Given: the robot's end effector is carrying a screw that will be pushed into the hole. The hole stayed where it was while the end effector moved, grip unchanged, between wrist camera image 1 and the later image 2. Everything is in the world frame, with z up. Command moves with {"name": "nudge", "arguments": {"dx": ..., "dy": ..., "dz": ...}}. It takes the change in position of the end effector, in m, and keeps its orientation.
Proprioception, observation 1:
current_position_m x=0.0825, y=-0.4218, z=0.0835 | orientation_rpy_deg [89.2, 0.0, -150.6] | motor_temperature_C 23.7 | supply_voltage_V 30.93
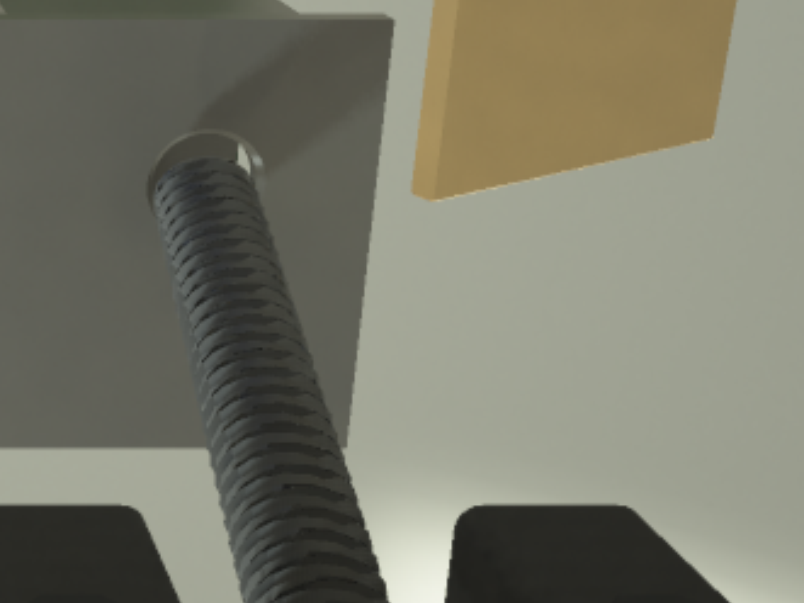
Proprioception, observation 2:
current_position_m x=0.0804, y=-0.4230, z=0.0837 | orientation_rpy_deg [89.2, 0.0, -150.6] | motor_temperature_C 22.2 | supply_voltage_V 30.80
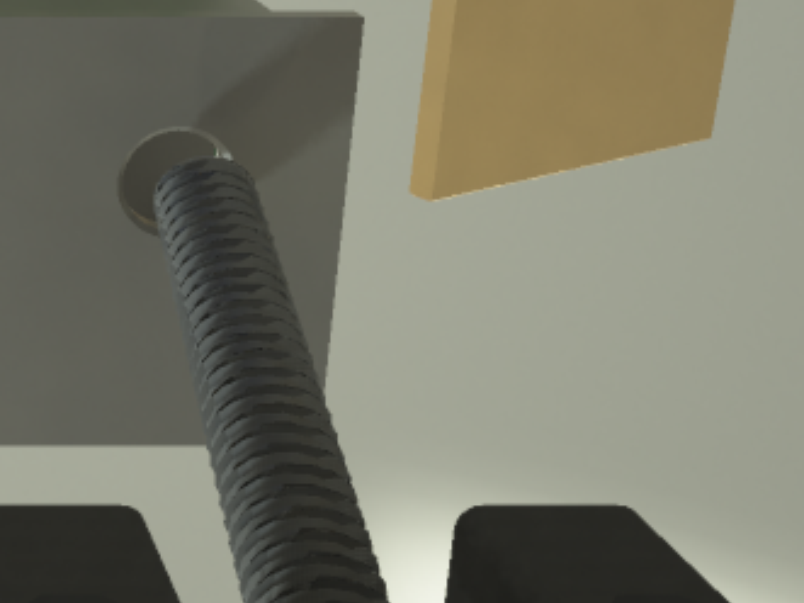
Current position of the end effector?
x=0.0804, y=-0.4230, z=0.0837

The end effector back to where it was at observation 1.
{"name": "nudge", "arguments": {"dx": 0.0021, "dy": 0.0012, "dz": -0.0002}}

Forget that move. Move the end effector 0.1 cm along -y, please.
{"name": "nudge", "arguments": {"dx": 0.0000, "dy": -0.0010, "dz": 0.0000}}
